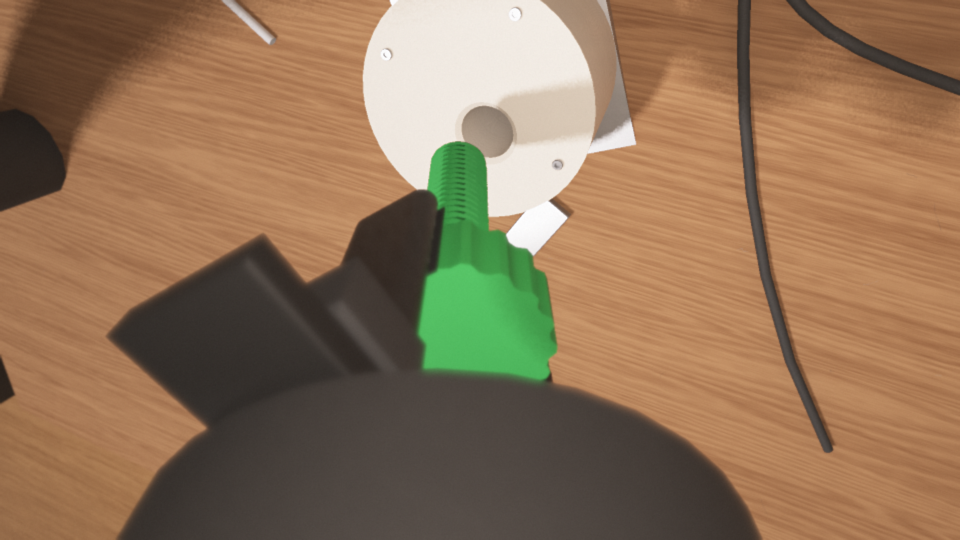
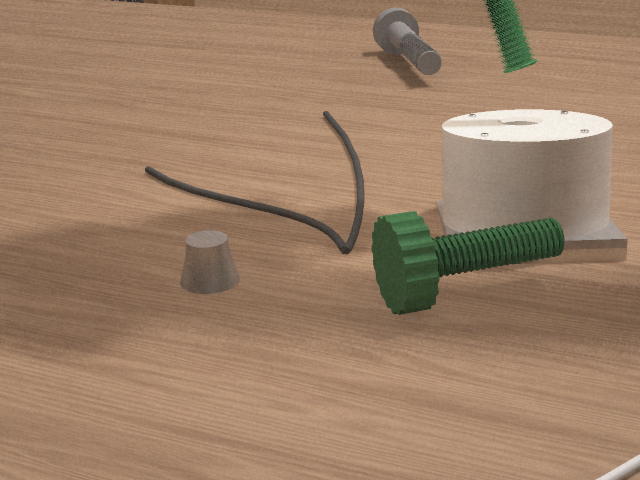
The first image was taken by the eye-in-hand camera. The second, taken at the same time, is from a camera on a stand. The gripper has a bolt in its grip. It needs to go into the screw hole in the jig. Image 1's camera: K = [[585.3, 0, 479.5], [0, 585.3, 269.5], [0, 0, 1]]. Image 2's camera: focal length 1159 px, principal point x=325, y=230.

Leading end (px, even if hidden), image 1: x=458, y=166
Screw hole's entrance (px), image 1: x=485, y=134
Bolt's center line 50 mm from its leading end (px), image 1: x=454, y=250
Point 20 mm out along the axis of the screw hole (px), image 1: x=467, y=155
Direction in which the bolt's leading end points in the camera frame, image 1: [0.00, -0.60, 0.80]
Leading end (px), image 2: x=520, y=67
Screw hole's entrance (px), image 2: x=520, y=121
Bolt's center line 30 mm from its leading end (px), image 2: x=503, y=15
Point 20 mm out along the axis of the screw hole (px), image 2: x=520, y=84
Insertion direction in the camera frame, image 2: [0.04, 0.96, 0.27]
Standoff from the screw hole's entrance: 29.3 mm
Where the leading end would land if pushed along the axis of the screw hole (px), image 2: x=520, y=121
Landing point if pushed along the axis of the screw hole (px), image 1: x=485, y=134

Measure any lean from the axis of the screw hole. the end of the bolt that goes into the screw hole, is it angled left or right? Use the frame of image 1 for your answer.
left

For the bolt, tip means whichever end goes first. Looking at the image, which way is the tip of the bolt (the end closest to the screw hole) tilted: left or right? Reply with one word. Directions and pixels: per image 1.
left

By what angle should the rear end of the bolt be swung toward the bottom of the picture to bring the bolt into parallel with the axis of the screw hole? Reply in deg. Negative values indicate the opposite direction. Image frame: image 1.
-1

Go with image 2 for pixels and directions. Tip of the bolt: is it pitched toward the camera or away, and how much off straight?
Toward, 5°
